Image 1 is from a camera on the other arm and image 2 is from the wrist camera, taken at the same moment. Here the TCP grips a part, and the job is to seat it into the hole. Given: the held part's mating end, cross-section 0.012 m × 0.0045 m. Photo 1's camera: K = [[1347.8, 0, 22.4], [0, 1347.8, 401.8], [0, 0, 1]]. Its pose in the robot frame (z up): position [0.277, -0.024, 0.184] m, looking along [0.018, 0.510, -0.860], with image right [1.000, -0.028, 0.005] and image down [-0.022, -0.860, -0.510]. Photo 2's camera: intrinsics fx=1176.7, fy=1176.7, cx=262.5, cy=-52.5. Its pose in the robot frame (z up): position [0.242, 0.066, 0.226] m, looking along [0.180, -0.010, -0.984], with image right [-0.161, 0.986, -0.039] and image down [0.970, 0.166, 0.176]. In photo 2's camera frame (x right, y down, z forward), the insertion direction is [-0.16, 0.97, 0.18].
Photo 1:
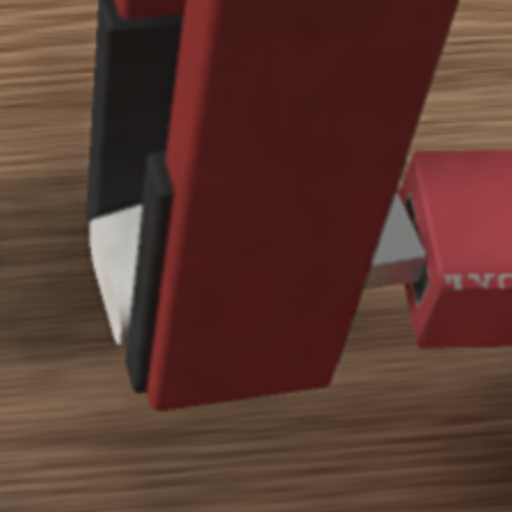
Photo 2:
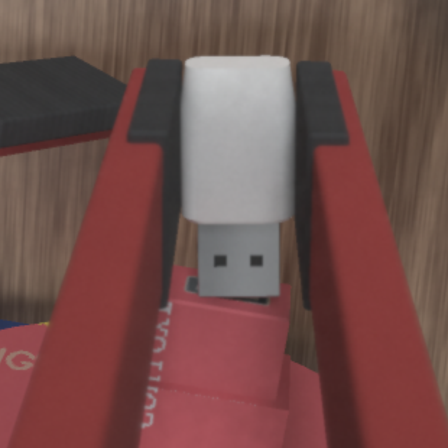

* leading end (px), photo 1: [405, 228]
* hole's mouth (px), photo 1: [414, 250]
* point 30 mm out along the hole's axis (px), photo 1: [151, 255]
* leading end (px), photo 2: [238, 291]
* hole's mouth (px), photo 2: [227, 290]
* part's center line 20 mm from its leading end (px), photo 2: [238, 161]
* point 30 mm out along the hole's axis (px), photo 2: [260, 101]
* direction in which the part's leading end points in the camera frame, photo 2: [0.00, 0.99, 0.14]
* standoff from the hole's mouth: 1 mm
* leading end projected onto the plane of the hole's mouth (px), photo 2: [237, 298]
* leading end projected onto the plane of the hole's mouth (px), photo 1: [415, 228]
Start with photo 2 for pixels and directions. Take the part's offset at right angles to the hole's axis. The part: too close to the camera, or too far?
Too close
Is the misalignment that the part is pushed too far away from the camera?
No
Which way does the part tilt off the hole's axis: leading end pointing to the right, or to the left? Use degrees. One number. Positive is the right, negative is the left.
10
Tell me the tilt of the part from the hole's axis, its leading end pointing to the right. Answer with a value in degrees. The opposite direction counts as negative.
10
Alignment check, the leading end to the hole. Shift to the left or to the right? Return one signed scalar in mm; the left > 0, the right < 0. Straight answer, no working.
2
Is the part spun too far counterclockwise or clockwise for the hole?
Counterclockwise
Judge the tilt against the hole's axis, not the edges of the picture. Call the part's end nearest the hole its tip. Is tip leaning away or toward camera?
toward
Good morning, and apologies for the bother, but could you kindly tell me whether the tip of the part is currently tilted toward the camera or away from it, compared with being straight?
Toward
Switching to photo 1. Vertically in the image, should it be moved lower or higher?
Lower
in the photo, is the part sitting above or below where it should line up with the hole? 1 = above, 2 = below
1
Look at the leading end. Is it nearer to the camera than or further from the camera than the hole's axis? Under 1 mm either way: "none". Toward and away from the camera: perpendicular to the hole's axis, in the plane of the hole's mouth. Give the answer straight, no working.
none
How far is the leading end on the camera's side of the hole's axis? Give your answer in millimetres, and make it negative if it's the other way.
1
